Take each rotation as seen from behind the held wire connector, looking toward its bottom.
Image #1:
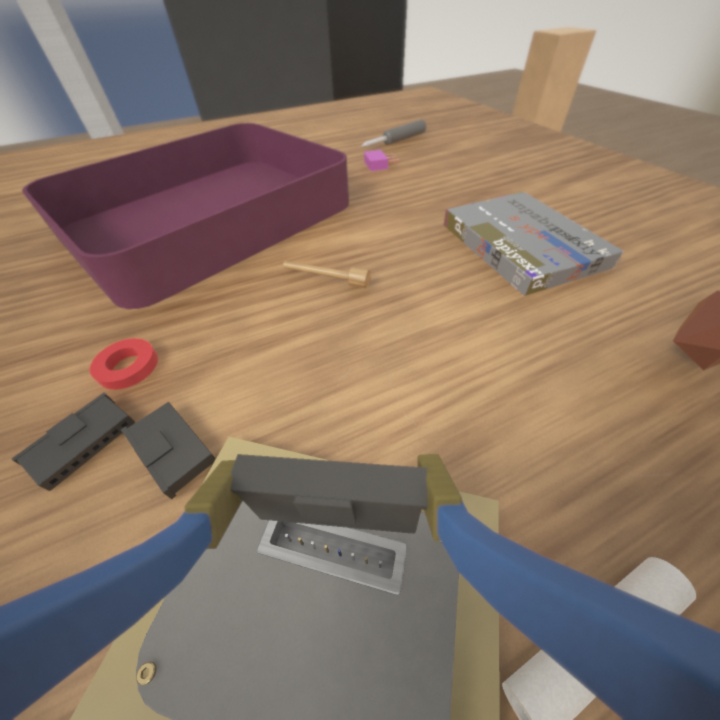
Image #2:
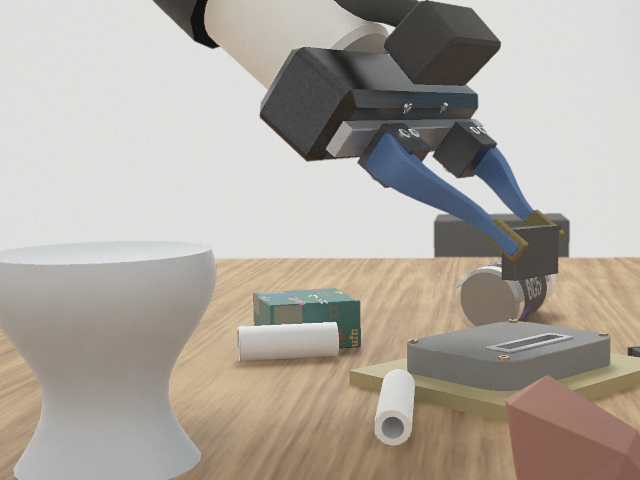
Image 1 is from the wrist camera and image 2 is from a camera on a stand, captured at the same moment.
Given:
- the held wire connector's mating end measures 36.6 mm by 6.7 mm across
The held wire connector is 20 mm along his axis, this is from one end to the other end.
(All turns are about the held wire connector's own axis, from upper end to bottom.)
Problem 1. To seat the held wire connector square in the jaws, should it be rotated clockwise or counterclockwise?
counterclockwise

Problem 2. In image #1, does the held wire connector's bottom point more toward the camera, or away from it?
away
